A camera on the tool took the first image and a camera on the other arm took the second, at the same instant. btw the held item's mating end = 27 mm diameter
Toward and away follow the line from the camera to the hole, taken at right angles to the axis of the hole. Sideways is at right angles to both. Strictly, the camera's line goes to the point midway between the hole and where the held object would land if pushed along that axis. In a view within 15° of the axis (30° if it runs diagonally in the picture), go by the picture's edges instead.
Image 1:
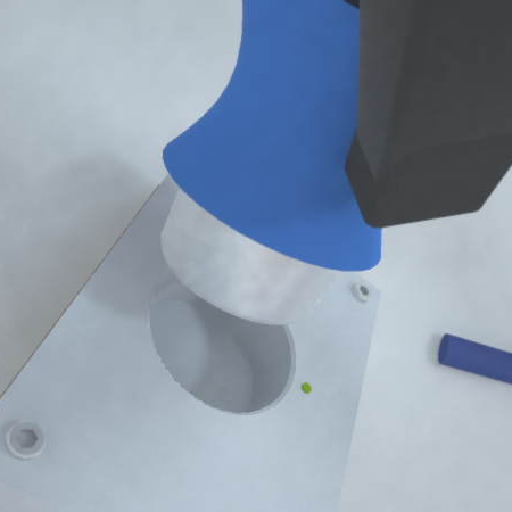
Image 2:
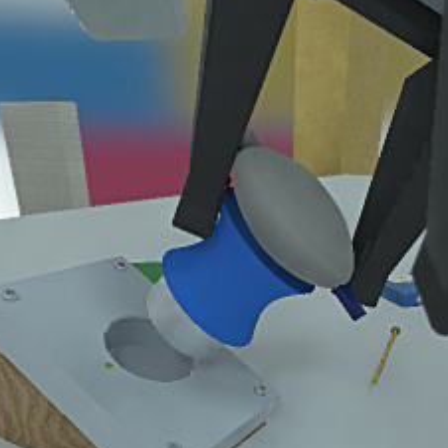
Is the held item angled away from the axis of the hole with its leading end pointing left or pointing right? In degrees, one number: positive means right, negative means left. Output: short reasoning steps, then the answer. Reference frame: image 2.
Leading end at (181, 323)
50 mm back along its center line: (304, 210)
If it were straight, that would be at (246, 169)
The difference has a component of 70.9 px right
At about 4.03 px/mm, that's 70.9 / 4.03 = 17.6 mm
Its tail end leans asin(17.6 / 50) = 21° that way, so its leading end points left
So: -21
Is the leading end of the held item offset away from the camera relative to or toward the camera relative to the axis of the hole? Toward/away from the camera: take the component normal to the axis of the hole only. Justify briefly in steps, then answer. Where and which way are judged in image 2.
Image 2: leading end at (181, 323), hole at (152, 346)
Image 1: leading end at (238, 271), hole at (226, 333)
Let g be the gap along the axis, d the offset away from image 2's camera, and s the offset to the right in image 2
s ≈ 5.6 mm
In image 2 it looks 9.7 mm out along the axis: 0.77 g + 0.64 d - 0.01 s = 9.7
In image 1 it looks 7.8 mm out along the axis: 0.68 g - 0.55 d + 0.48 s = 7.8
Solving: g = 10.1 mm, d = 3.1 mm
So: away
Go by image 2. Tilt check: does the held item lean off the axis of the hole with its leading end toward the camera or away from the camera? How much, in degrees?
toward, 2°
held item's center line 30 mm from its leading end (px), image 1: (334, 84)
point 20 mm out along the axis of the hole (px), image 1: (298, 271)
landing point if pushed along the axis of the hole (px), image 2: (171, 347)
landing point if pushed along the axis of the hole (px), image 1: (207, 302)
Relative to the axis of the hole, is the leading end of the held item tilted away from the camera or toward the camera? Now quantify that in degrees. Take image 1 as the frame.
toward, 13°
